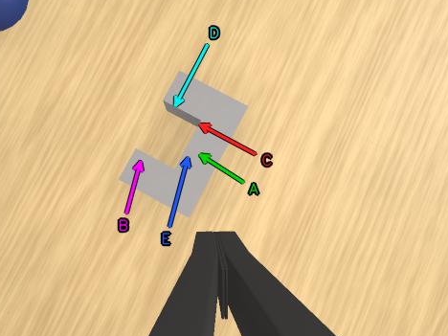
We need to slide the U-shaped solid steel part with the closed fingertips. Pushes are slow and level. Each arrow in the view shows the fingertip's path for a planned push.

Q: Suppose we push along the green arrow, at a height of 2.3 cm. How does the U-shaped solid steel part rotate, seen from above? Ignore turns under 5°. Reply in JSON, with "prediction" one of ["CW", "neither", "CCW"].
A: {"prediction": "neither"}
